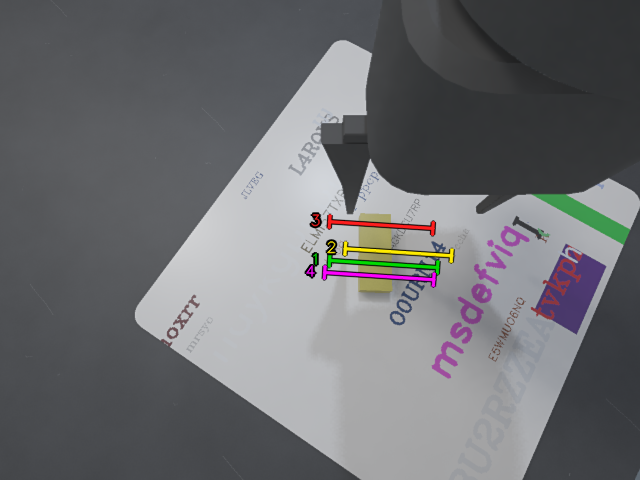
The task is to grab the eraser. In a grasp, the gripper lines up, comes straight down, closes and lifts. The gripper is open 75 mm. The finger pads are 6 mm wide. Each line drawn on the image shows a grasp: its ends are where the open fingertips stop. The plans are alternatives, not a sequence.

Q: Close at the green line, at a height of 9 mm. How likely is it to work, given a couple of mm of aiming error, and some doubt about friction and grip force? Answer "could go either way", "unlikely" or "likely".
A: likely

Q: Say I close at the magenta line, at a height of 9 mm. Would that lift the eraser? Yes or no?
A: Yes
